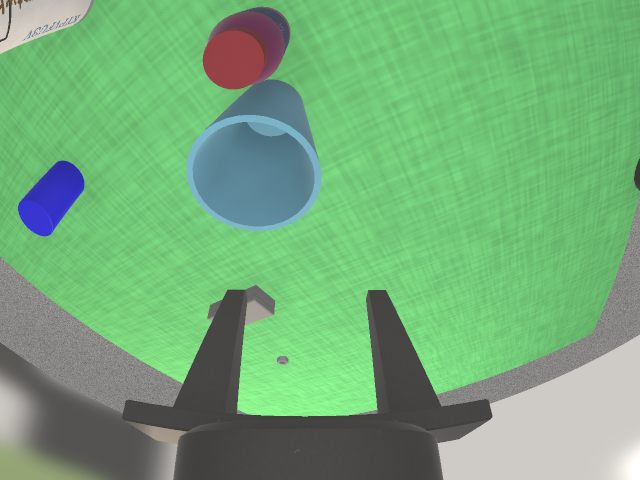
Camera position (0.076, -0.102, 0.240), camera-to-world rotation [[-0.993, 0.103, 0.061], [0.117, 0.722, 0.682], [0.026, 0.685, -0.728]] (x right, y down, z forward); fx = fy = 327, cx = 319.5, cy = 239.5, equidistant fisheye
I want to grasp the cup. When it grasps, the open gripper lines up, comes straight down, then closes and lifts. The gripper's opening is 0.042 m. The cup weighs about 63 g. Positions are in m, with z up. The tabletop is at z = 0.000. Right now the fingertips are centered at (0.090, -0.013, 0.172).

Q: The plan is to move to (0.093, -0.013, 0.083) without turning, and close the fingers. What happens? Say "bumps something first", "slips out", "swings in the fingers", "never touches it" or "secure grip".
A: secure grip

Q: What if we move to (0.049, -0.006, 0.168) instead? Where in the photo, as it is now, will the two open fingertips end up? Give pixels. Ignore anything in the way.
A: (365, 288) and (469, 285)

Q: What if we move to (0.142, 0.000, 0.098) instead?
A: (184, 211) and (254, 210)

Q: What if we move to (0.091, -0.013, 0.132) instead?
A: (255, 221) and (352, 221)
